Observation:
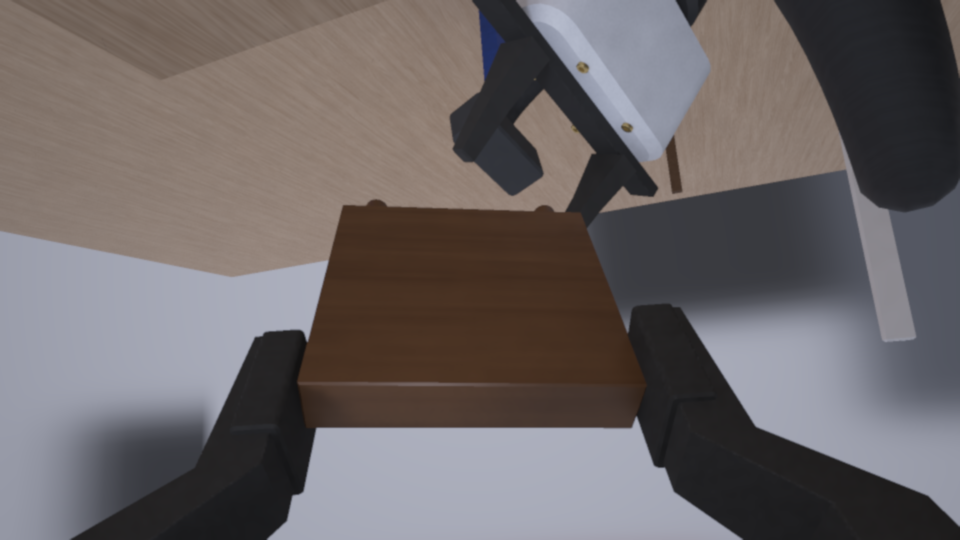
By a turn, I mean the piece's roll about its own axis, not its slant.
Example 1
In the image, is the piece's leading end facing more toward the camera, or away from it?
Away
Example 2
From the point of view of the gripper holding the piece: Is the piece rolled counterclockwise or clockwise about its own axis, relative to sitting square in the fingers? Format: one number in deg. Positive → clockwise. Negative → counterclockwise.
6.5
